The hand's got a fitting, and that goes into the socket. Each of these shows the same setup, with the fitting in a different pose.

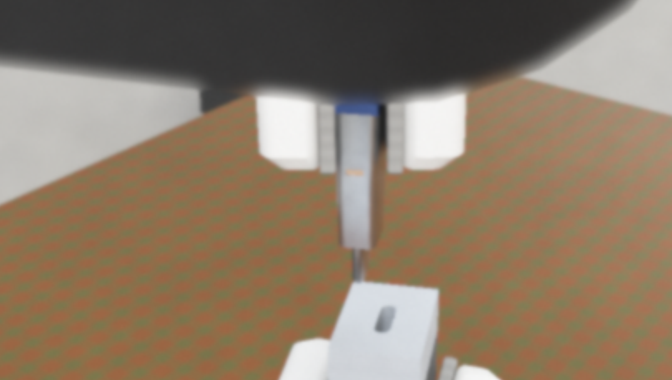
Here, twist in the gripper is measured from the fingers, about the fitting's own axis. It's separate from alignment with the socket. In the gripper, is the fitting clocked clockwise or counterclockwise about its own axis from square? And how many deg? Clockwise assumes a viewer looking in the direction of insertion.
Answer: 11° clockwise

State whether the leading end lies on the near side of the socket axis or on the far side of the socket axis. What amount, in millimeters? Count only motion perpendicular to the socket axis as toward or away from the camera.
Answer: 1.0 mm to the near side

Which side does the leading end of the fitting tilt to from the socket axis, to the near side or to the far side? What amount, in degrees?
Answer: 3° to the near side

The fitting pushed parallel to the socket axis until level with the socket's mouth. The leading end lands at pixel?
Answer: [361, 323]

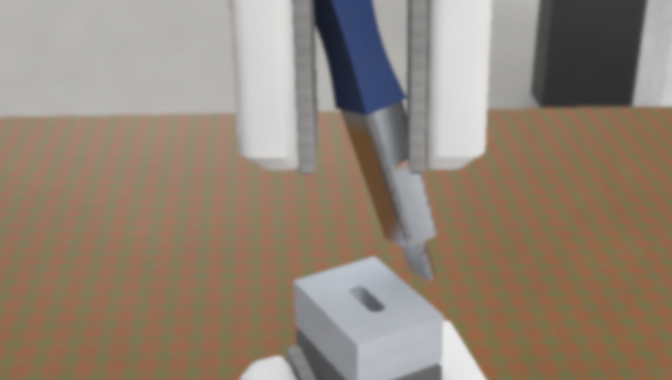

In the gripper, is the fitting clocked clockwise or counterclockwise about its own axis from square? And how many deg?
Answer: 28° counterclockwise

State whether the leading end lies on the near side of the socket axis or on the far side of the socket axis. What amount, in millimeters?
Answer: 3.8 mm to the far side

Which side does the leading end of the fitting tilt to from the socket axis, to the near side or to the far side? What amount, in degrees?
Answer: 7° to the near side

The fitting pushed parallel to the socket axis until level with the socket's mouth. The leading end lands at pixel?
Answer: [422, 279]

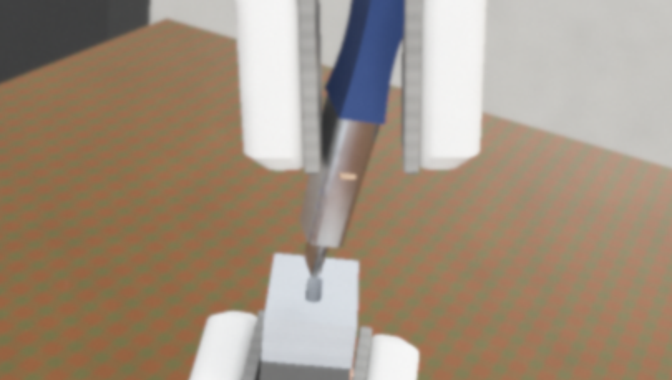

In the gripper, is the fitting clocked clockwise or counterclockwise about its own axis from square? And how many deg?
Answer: 14° counterclockwise

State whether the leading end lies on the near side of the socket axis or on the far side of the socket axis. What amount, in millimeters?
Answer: 4.0 mm to the near side

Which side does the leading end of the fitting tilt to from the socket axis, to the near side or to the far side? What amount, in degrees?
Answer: 0°

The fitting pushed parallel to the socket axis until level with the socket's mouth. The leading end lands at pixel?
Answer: [307, 306]

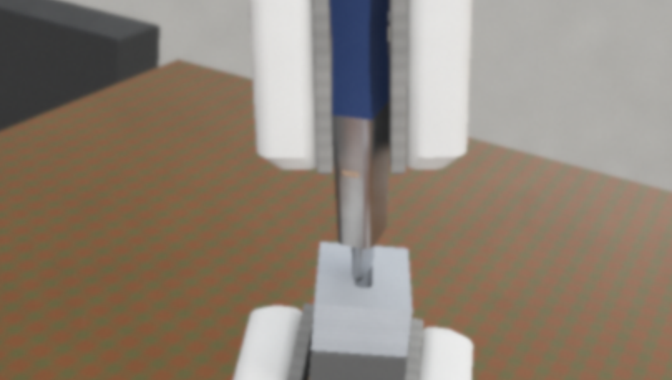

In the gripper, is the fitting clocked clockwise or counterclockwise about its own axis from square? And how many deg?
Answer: 19° clockwise

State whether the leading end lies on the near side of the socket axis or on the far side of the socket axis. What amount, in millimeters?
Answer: 0.2 mm to the far side

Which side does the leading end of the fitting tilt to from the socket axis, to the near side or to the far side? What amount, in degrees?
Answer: 3° to the far side

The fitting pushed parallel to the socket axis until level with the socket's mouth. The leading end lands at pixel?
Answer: [362, 273]

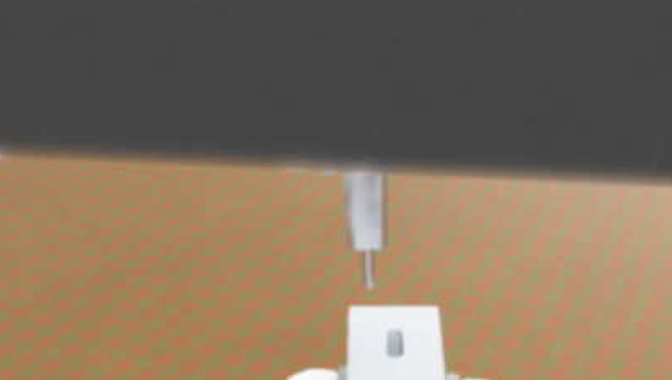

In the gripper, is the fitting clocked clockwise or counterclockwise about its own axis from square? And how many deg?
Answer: 0°

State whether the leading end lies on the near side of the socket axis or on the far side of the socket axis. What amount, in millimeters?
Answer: 1.3 mm to the far side

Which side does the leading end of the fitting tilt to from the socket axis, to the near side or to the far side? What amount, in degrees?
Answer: 8° to the near side

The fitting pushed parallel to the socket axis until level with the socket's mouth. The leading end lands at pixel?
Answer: [369, 335]

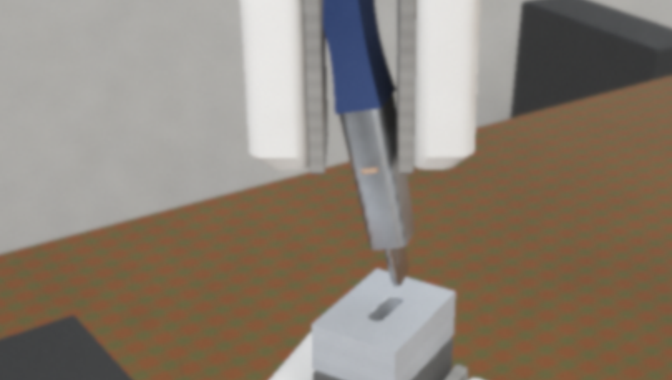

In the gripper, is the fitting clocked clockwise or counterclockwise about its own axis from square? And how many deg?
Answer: 14° clockwise

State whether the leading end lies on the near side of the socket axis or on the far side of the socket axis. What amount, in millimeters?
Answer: 0.1 mm to the far side

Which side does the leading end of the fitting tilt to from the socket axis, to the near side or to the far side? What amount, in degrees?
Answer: 8° to the near side

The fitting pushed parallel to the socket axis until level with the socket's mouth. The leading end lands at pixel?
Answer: [400, 307]

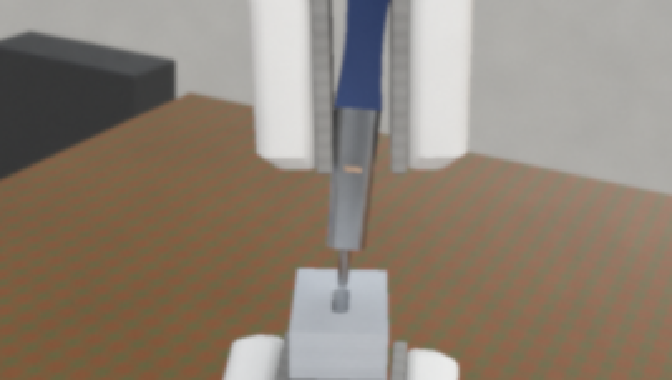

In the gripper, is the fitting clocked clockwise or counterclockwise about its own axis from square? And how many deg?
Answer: 0°

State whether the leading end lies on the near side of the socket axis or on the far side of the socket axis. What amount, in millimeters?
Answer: 0.0 mm

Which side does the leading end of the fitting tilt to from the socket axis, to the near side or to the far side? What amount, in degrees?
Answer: 6° to the near side

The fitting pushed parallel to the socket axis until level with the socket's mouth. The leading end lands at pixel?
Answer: [342, 299]

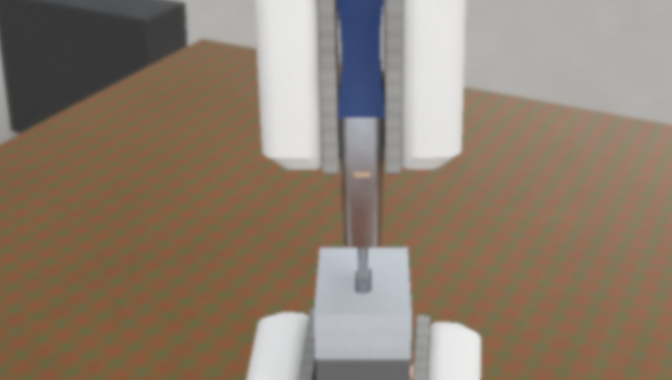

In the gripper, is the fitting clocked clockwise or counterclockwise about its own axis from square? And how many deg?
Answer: 0°

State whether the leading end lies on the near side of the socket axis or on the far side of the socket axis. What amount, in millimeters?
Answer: 0.0 mm

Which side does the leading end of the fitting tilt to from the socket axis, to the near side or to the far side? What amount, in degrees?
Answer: 0°

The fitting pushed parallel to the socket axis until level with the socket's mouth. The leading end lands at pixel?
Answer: [363, 279]
